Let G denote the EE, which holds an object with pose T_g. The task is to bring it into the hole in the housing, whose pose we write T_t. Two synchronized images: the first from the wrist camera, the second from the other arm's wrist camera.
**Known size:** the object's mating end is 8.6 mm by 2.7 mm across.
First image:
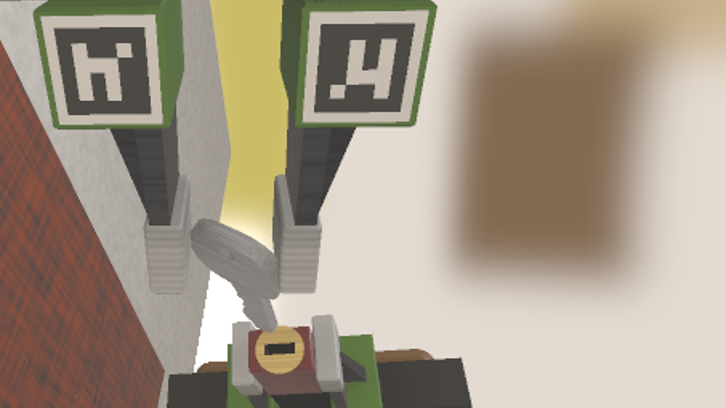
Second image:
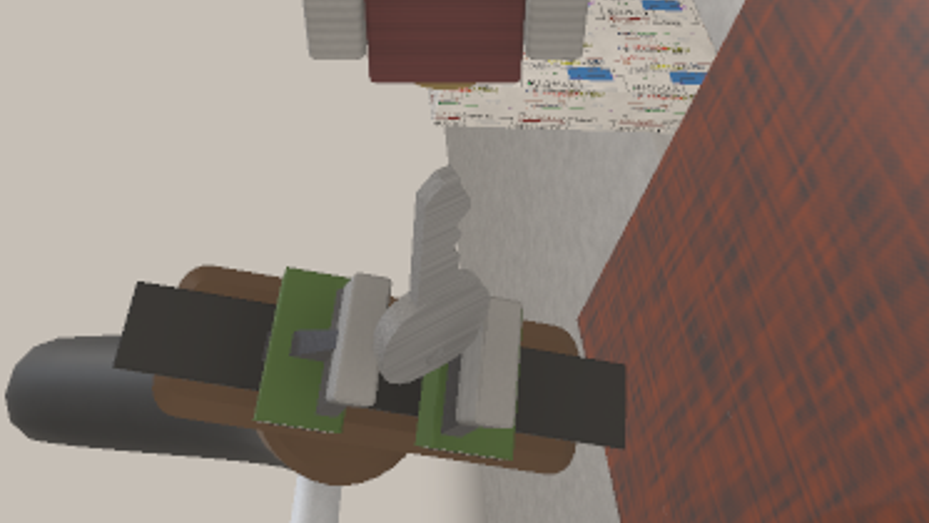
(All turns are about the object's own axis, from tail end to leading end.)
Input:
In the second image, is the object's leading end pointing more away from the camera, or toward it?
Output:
toward
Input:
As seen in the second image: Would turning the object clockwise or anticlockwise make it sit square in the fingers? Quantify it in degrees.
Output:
32° clockwise
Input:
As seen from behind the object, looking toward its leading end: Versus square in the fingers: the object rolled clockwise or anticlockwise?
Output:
clockwise
